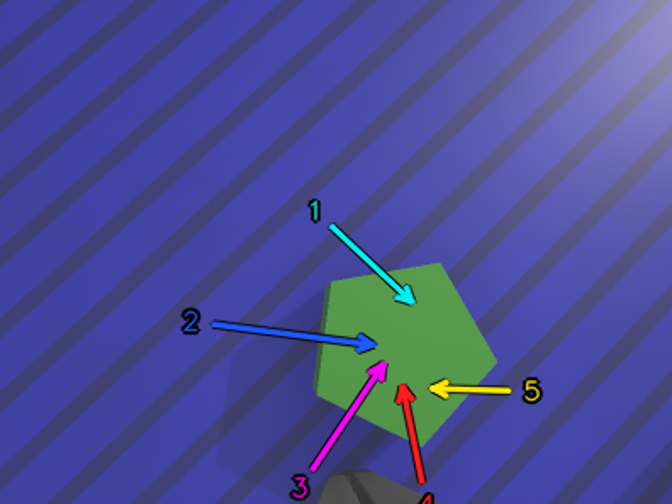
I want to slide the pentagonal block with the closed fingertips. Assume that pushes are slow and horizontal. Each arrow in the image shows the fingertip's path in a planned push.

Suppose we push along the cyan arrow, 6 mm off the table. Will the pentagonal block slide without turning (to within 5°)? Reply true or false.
false
